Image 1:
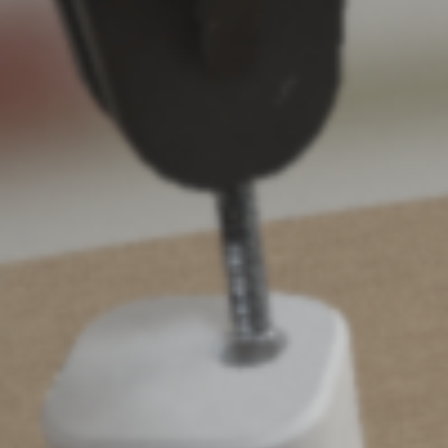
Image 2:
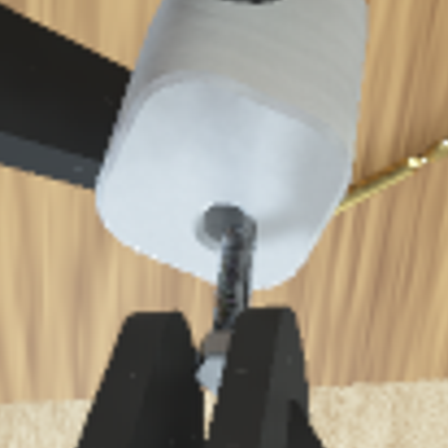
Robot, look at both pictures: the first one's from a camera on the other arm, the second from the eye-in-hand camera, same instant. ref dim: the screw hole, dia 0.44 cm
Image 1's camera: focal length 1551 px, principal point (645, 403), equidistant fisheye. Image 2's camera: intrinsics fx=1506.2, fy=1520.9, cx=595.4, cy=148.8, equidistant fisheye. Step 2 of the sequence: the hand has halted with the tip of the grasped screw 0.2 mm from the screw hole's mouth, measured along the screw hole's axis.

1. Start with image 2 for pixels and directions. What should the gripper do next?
Tilt the grasped screw's rear end 3° to the left, pivoting on its tip. Shift the grasped screw 1.4 mm to the left. Then guide it straight in.
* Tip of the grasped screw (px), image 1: (253, 332)
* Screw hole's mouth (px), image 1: (248, 346)
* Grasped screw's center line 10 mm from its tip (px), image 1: (235, 203)
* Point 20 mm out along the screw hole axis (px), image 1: (209, 81)
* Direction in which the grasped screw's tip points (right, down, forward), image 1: [0.00, 0.85, 0.53]
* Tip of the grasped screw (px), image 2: (239, 237)
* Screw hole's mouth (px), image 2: (225, 228)
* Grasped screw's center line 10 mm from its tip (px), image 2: (231, 317)
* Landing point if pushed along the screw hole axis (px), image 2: (240, 235)
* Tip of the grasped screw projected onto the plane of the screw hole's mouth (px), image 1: (253, 334)
